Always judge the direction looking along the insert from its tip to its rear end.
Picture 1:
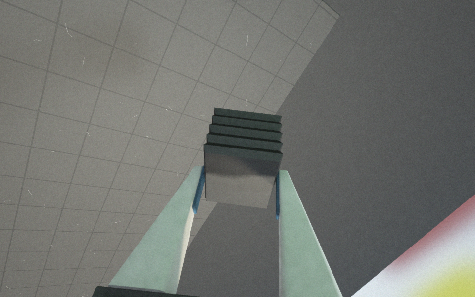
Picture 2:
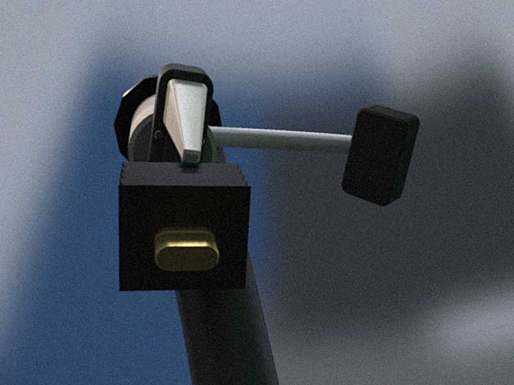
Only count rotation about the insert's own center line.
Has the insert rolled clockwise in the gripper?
No
